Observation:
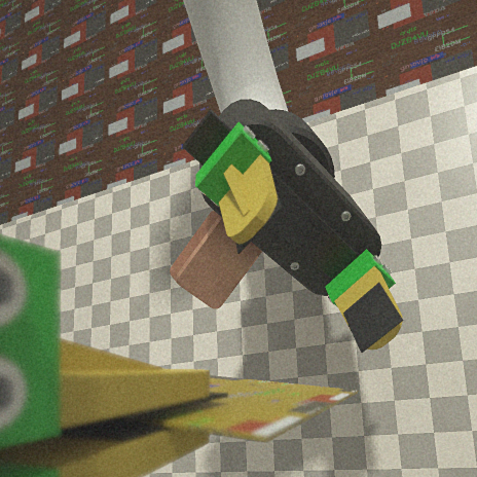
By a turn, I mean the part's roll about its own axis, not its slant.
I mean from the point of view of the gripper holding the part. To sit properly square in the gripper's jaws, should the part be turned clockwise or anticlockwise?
Anticlockwise
